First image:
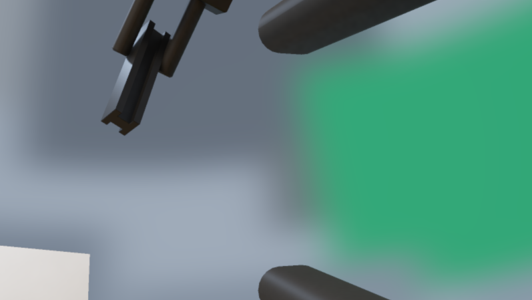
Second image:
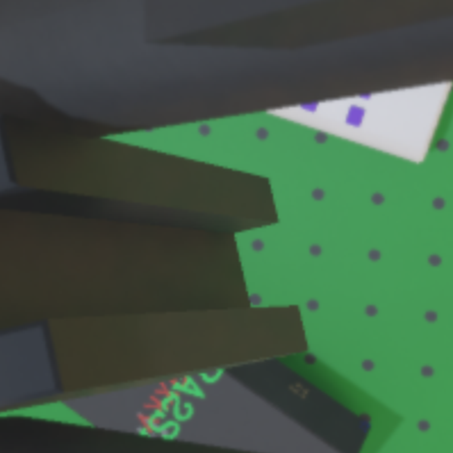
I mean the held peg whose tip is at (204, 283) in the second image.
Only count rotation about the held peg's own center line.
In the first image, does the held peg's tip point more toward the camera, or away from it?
toward
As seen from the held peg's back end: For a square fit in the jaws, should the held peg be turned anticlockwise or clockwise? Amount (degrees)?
13.0° clockwise
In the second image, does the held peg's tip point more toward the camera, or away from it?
away
